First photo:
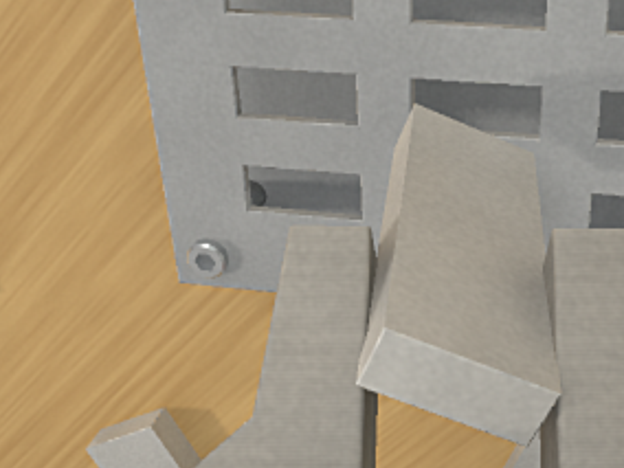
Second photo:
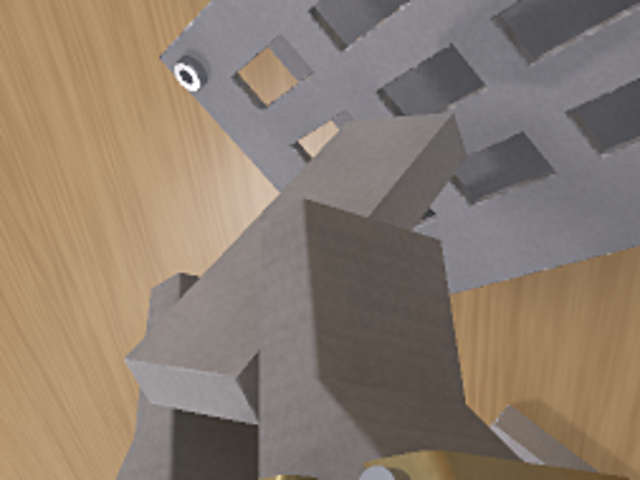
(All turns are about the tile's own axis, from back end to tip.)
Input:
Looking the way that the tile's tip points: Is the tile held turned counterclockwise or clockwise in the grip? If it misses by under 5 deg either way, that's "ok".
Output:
Clockwise

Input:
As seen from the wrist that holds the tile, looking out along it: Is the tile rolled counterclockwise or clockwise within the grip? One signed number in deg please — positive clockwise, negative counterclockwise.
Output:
23

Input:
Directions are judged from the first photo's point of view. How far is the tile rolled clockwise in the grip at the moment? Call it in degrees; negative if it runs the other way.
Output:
23

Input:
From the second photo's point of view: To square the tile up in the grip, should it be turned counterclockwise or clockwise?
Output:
Counterclockwise
